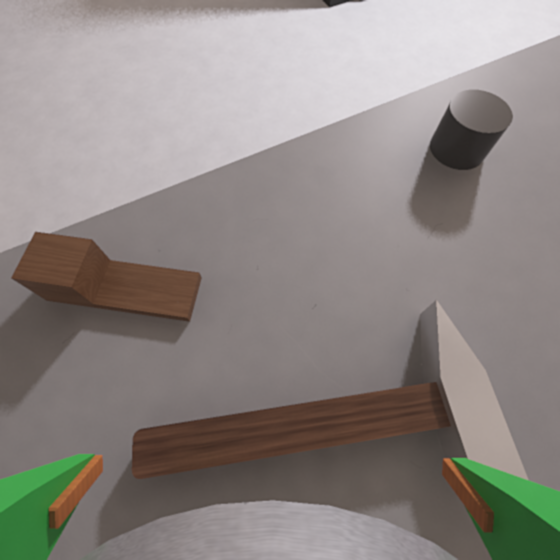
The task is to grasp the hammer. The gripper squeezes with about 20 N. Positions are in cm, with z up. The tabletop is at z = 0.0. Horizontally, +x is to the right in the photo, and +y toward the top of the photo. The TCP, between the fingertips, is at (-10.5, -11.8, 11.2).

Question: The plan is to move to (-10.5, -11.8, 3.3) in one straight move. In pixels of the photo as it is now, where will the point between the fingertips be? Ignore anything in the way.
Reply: (273, 456)

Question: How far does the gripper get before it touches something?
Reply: All the way

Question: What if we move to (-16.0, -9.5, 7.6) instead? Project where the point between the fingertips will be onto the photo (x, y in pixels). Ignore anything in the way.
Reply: (150, 402)

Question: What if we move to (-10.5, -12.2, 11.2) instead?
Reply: (273, 479)

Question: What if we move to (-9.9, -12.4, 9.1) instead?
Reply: (290, 481)

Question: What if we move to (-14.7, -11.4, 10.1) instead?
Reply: (157, 450)

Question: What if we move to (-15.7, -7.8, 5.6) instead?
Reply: (172, 371)

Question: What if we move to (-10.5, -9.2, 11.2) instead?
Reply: (274, 382)
